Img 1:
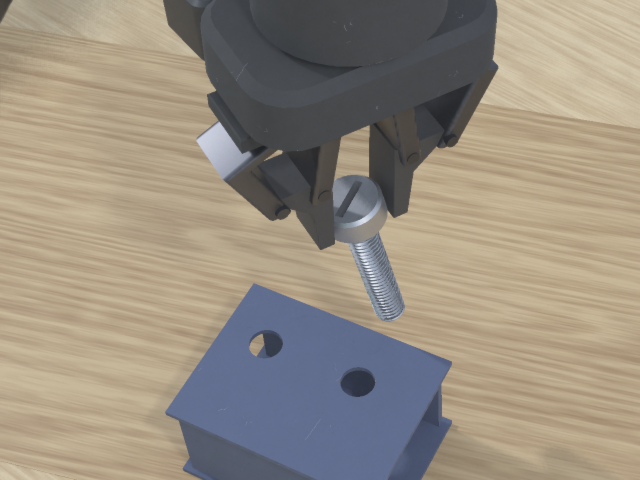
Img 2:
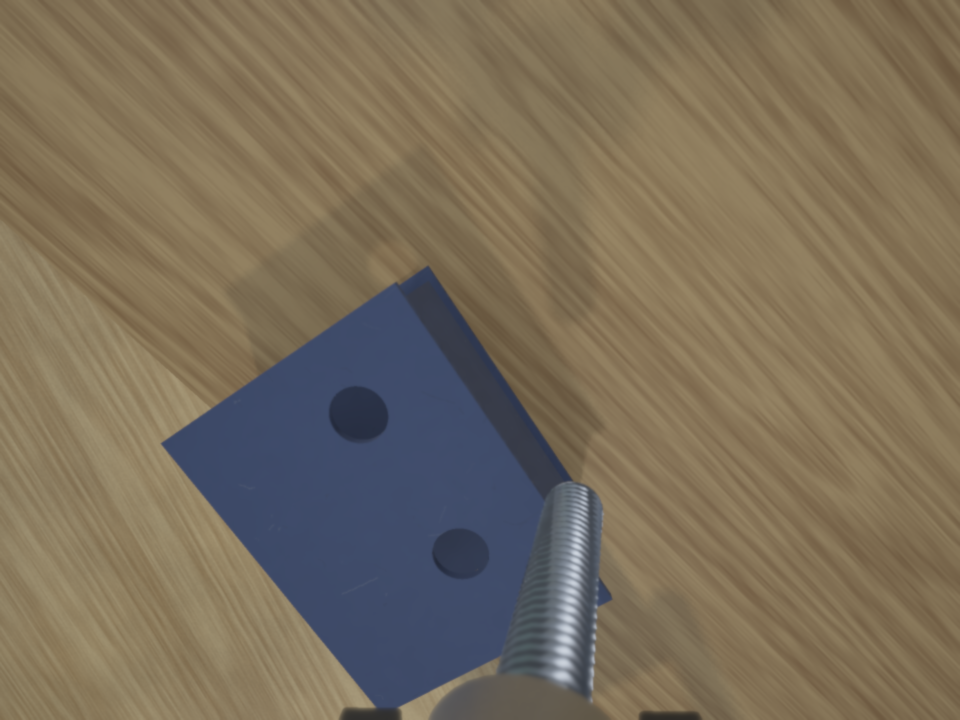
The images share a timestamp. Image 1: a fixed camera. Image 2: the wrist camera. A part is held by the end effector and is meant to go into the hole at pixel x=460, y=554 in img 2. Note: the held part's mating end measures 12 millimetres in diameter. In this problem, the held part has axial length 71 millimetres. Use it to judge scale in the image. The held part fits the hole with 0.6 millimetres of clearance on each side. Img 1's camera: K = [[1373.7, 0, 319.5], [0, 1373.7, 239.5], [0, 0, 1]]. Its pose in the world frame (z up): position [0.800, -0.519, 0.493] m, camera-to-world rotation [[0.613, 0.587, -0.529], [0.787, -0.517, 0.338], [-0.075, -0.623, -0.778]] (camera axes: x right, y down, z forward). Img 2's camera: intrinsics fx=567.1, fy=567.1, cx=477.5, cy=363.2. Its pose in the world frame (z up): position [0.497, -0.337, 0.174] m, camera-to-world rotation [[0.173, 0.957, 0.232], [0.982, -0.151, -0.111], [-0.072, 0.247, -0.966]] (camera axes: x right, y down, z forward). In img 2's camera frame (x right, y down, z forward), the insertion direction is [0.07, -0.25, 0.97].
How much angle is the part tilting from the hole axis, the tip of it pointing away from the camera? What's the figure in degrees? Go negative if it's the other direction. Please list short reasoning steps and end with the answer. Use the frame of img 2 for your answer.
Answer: If it were straight, the part would be seen about 29° from end-on
It's seen about 26° from end-on
Its back end leans 29 - 26 = 3° nearer to the camera, so its tip points further from the camera
Answer: 3
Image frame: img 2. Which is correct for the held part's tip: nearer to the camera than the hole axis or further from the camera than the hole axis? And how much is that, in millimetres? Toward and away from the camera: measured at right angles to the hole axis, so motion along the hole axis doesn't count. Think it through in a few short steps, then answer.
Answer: Img 2: tip at (573, 507), hole at (460, 554)
Img 1: tip at (390, 308), hole at (357, 381)
Let g be the gap along the axis, d the offset away from img 2's camera, and s the offset to the right in img 2
s ≈ 24.2 mm
In img 2 it looks -13.0 mm out along the axis: 0.55 g + 0.82 d - 0.13 s = -13.0
In img 1 it looks 26.3 mm out along the axis: 0.54 g - 0.77 d + 0.34 s = 26.3
Solving: g = 8.3 mm, d = -17.6 mm
Answer: 17.6 mm nearer
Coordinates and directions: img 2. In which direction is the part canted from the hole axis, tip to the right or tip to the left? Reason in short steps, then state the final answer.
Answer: Tip at (573, 507)
50 mm back along its center line: (541, 693)
If it were straight, that would be at (612, 714)
The difference has a component of 71.0 px to the left
At about 8.46 px/mm, that's 71.0 / 8.46 = 8.4 mm
Its back end leans asin(8.4 / 50) = 10° that way, so its tip points to the right
Answer: Right
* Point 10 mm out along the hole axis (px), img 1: (356, 367)
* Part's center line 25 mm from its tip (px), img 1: (376, 272)
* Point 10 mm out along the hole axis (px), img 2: (455, 581)
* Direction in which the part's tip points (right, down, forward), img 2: [0.24, -0.21, 0.95]
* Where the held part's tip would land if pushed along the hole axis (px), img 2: (570, 487)
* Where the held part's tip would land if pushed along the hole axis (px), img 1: (390, 321)
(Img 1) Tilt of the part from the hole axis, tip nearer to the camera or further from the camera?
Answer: Further
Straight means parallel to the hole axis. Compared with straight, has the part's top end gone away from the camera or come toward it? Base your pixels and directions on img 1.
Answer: Toward
